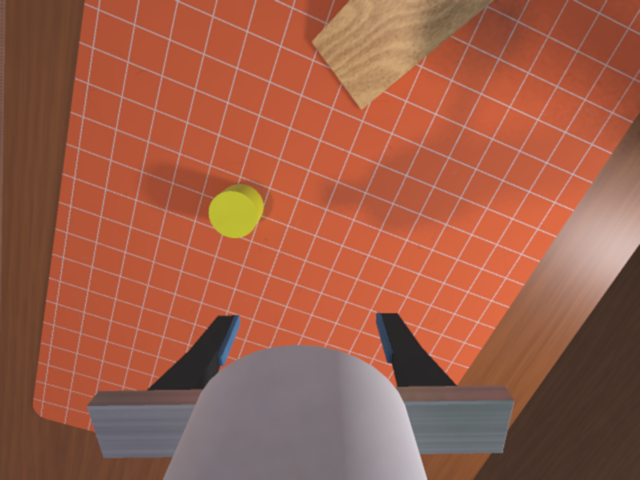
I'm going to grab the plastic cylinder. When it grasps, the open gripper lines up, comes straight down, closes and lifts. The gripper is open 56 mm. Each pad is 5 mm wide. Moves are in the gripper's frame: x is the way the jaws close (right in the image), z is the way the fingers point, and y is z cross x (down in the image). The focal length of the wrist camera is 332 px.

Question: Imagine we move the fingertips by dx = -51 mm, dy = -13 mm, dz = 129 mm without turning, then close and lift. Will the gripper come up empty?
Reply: No
